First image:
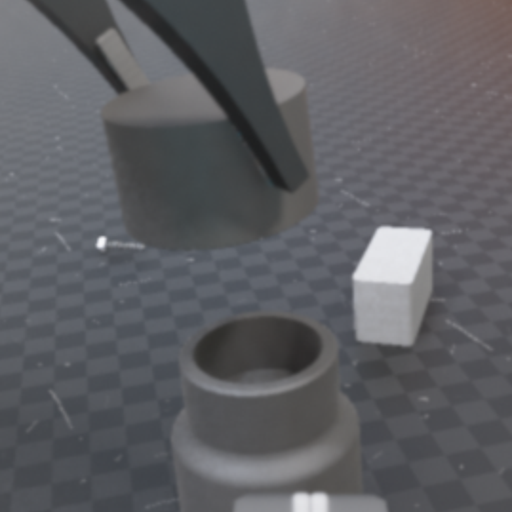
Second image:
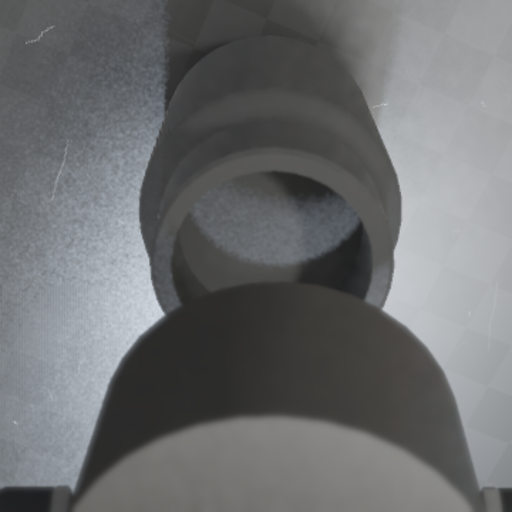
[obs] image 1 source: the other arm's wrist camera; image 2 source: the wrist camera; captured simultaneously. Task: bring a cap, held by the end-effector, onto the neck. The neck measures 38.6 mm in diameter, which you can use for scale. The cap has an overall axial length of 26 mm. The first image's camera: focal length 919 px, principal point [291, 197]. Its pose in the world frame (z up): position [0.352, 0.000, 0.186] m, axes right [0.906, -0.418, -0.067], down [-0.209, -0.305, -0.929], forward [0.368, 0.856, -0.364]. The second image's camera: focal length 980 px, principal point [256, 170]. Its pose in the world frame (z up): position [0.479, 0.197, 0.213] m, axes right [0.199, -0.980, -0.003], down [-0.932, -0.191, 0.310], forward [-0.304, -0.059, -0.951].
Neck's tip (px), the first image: [258, 347]
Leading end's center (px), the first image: [222, 209]
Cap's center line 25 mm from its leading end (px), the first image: [204, 101]
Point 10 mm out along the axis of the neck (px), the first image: [254, 311]
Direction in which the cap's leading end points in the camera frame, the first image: [0.12, 0.92, 0.36]
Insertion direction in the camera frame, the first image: [0.07, 0.93, 0.36]
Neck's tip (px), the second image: [271, 266]
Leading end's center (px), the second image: [279, 441]
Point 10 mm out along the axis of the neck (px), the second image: [272, 294]
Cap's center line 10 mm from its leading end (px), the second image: [277, 496]
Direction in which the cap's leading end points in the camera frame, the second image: [0.04, -0.35, 0.93]
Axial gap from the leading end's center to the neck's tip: 38.3 mm
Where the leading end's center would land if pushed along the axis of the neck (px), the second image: [274, 303]
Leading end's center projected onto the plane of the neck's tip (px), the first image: [237, 357]
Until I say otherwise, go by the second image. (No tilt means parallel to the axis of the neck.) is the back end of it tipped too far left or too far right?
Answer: left
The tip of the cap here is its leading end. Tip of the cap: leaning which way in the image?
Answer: Right
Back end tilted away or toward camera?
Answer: away
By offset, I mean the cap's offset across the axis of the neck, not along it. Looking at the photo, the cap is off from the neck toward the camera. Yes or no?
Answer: No
